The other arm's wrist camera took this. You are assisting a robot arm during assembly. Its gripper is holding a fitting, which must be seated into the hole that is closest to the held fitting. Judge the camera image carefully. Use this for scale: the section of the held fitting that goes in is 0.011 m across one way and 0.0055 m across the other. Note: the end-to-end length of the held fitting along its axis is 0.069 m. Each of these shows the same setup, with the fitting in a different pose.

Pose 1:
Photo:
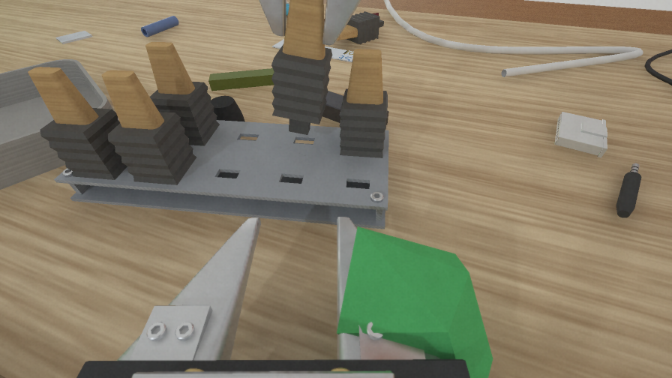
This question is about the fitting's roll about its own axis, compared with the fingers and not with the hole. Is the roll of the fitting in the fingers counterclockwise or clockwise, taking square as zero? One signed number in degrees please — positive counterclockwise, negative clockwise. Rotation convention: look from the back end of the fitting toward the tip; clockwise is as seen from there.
0

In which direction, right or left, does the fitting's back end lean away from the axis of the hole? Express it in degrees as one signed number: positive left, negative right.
-8

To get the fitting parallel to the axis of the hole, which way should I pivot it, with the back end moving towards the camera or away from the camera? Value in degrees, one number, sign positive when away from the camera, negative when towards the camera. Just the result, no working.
2

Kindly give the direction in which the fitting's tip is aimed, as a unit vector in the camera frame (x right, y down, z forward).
[-0.13, 0.70, 0.71]

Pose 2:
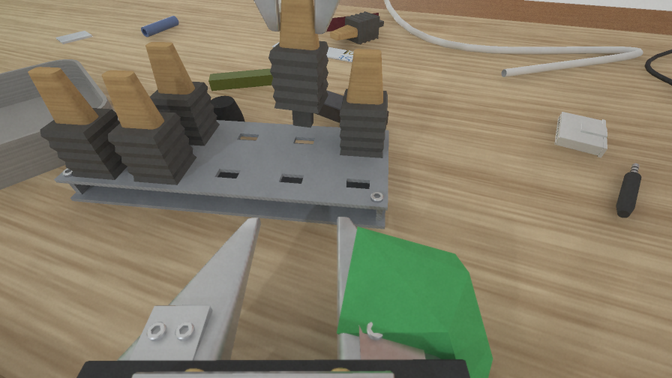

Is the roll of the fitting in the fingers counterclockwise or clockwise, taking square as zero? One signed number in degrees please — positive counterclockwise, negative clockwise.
-4

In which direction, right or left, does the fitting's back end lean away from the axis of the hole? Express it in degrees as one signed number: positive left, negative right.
-3

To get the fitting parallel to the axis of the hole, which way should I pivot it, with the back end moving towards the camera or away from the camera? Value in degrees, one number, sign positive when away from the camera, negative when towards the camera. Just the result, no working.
-3

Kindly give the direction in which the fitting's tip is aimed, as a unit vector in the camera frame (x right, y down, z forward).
[-0.02, 0.76, 0.65]

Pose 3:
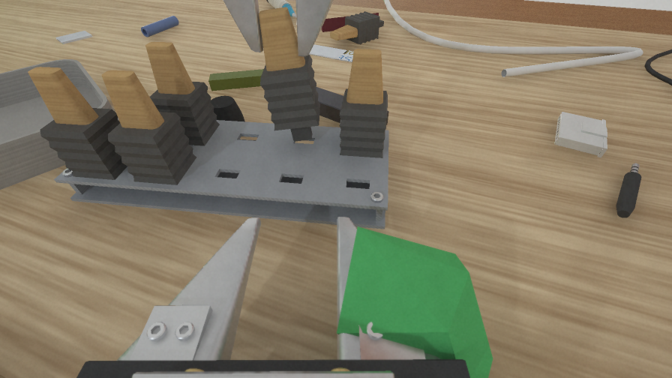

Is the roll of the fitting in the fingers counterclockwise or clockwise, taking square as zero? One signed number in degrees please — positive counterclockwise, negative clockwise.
8

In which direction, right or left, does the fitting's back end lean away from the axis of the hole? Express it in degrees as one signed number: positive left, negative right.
6

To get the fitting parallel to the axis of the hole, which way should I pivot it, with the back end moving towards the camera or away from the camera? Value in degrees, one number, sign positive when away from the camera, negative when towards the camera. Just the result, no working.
-1

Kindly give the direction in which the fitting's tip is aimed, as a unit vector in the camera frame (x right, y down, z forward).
[0.12, 0.72, 0.69]
